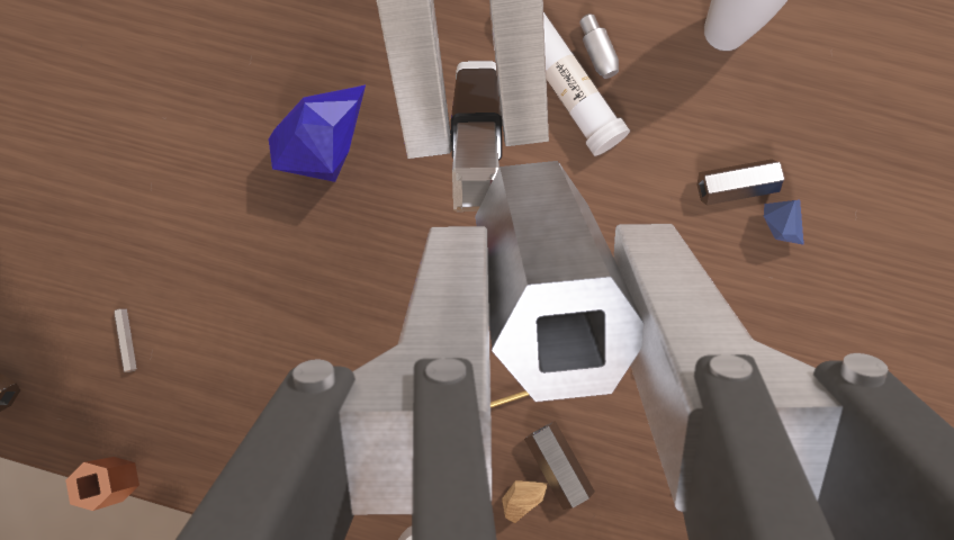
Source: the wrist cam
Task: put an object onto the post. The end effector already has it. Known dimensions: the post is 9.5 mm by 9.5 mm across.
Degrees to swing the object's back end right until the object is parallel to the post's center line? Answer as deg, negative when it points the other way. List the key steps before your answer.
Leading end at (531, 209)
30 mm back along its center line: (552, 279)
If it were straight, that would be at (542, 279)
The difference has a component of 10.0 px right
At about 6.03 px/mm, that's 10.0 / 6.03 = 1.7 mm
Its back end leans asin(1.7 / 30) = 3° that way, so its leading end points left
So: -3
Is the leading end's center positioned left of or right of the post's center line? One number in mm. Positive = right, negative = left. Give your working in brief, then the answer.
Leading end at (531, 209), post at (476, 193)
Gap along the axis ≈ 1.0 mm
Pushed straight on, it lands at (531, 207)
Its miss has a component of 53.8 px right
Scale that way ≈ 4.94 px/mm
Offset = 53.8 / 4.94 = 10.9 mm
So: 10.9
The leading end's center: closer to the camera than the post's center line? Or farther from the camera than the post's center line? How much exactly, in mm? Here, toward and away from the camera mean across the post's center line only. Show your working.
Leading end at (531, 209), post at (476, 193)
Gap along the axis ≈ 1.0 mm
Pushed straight on, it lands at (531, 207)
Its miss has a component of 18.6 px farther from the camera
Scale that way ≈ 4.6 px/mm
Offset = 18.6 / 4.6 = 4.0 mm
So: 4.0 mm farther
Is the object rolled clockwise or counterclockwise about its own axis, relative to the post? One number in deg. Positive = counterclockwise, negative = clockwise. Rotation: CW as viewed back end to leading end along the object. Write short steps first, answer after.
Across its leading end, its midline runs from (478, 215) to (584, 204)
Matched to the post, that would run from (478, 211) to (583, 207)
So it's rolled about 4° counterclockwise
So: 4
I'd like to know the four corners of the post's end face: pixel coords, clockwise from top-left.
(456, 175), (495, 174), (495, 211), (457, 211)
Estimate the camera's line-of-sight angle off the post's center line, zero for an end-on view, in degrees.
21
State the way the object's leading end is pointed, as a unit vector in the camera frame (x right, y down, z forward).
[-0.05, -0.46, 0.89]
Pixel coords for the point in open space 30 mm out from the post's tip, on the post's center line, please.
(475, 259)
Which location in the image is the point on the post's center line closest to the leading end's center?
(476, 195)
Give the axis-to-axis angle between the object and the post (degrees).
3
